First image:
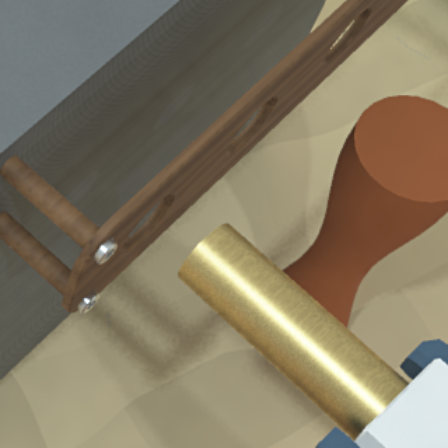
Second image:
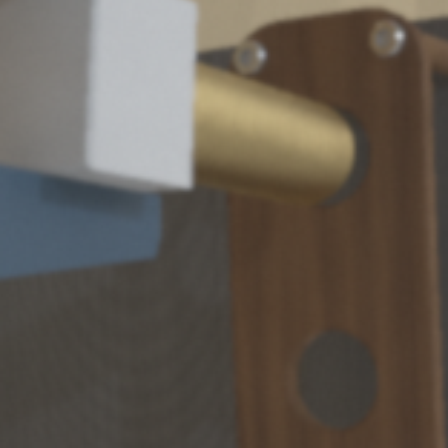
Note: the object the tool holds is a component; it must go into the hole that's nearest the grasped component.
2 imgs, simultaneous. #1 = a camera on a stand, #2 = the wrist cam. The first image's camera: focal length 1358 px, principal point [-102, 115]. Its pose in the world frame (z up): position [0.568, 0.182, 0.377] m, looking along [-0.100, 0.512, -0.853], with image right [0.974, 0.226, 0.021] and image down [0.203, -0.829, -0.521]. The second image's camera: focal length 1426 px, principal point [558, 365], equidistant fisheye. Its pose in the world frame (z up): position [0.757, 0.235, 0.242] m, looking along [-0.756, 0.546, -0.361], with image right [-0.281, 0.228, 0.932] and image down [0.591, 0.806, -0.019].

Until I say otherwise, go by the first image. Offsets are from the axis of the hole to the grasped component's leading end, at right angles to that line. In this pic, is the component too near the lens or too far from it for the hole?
Too near
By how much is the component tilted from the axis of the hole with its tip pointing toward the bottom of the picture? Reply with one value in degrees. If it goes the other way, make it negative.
-2
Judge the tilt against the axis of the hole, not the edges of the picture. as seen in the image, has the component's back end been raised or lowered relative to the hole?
it's been lowered.
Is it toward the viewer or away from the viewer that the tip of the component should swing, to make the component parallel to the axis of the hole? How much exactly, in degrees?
3 degrees toward
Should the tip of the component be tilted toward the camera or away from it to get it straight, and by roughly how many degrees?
Toward the camera, 3°
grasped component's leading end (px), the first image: [203, 250]
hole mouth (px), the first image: [147, 224]
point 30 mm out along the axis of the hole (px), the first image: [267, 326]
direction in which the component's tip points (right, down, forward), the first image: [-0.65, -0.63, 0.42]
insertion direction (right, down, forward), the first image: [-0.69, -0.62, 0.36]
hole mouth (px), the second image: [323, 155]
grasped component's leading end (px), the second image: [307, 154]
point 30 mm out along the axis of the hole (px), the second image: [206, 138]
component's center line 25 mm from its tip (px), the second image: [209, 127]
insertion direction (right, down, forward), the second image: [0.36, -0.05, 0.93]
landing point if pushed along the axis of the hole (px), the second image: [350, 160]
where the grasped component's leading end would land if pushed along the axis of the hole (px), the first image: [155, 210]
